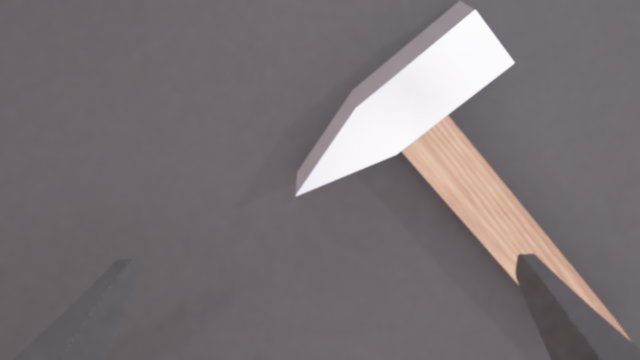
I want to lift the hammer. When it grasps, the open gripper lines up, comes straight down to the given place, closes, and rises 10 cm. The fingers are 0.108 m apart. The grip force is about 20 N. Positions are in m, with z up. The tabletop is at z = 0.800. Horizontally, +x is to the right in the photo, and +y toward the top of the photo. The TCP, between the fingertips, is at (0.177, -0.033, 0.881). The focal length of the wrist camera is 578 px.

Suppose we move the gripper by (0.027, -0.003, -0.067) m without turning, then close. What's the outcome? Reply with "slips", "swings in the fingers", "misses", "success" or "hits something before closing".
slips

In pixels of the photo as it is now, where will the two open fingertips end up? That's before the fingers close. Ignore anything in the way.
(255, 180) and (532, 176)

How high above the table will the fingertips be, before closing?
0.014 m

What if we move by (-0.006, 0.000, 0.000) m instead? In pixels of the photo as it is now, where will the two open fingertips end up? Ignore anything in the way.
(115, 268) and (496, 263)

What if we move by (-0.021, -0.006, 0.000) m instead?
(64, 287) and (439, 282)
